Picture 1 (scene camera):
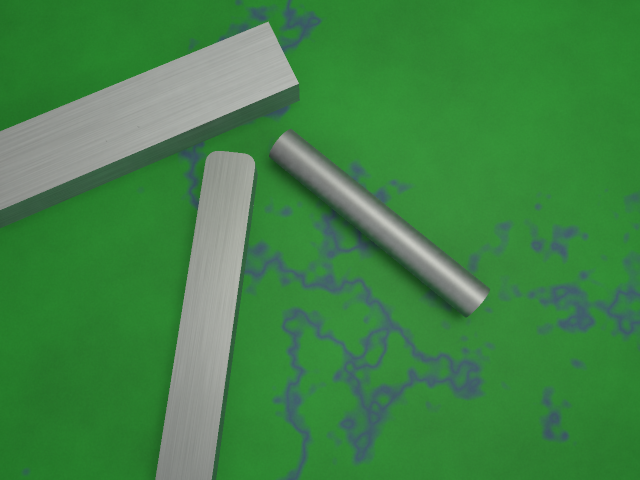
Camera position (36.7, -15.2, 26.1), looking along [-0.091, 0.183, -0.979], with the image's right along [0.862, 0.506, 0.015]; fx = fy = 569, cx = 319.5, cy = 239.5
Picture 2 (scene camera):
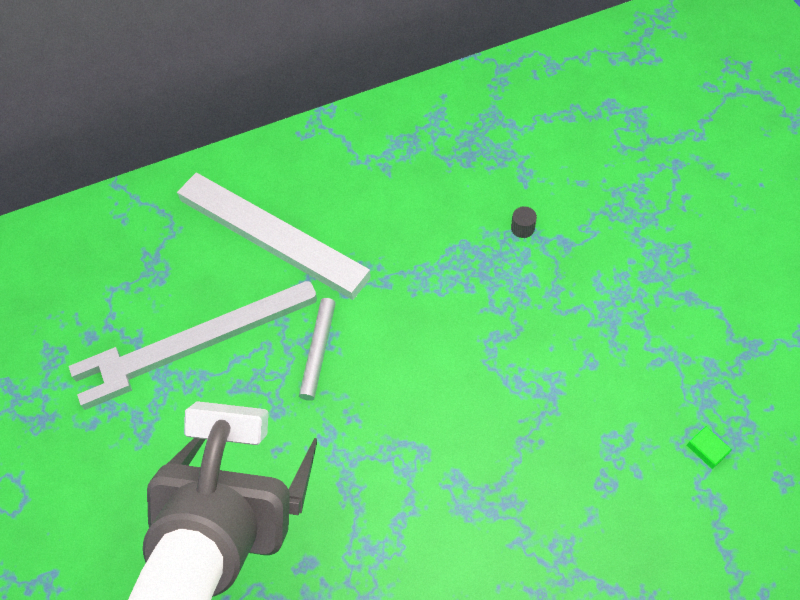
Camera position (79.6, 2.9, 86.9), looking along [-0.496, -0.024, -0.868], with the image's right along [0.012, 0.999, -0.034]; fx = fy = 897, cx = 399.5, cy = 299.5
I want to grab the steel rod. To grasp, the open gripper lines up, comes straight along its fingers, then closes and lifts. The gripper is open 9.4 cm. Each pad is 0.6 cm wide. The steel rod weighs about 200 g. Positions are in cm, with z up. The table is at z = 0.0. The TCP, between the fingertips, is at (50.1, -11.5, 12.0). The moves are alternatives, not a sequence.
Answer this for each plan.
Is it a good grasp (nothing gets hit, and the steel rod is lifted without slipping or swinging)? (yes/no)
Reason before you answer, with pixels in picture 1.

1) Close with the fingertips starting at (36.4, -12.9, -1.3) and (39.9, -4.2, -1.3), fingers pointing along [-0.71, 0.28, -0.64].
Open fingertips: (331, 314) and (477, 198)
Their height above the table: -1.3 cm
Way in: a finger hits the table at (357, 345).
Answer: no

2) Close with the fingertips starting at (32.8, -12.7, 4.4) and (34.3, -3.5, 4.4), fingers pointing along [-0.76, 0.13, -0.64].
Open fingertips: (257, 251) and (407, 80)
Their height above the table: 4.4 cm
Way in: clear.
Between the pads: nothing. They close 3.3 cm to the side of it.
Answer: no

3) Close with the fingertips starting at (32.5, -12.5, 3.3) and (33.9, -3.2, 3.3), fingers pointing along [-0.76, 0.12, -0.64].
Open fingertips: (257, 247) and (397, 83)
Their height above the table: 3.3 cm
Way in: clear.
Between the pads: nothing. They close 1.8 cm to the side of it.
Answer: no
